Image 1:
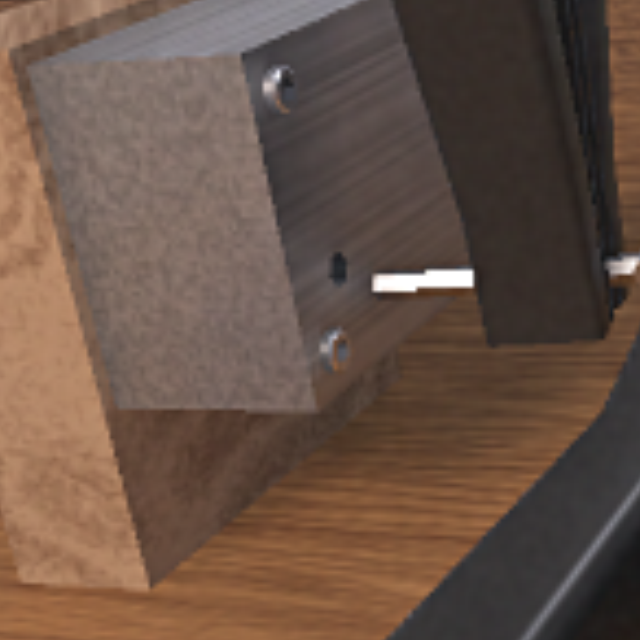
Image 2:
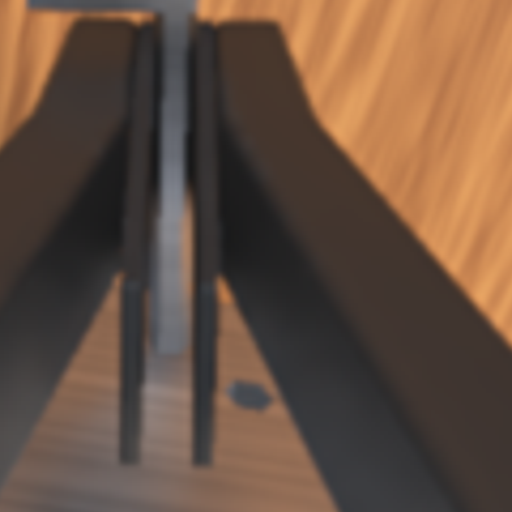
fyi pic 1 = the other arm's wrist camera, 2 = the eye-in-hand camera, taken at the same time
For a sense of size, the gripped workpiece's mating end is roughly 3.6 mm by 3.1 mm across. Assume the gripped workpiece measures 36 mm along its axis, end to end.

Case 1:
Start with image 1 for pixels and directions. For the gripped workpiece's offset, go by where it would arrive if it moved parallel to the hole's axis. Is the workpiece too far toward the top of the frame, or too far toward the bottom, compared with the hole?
Too far toward the bottom
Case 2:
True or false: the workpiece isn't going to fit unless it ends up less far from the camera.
True
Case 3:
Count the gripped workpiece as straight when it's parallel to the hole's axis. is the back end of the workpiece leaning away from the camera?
yes
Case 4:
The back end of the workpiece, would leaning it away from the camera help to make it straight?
No
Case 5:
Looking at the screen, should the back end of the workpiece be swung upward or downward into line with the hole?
downward
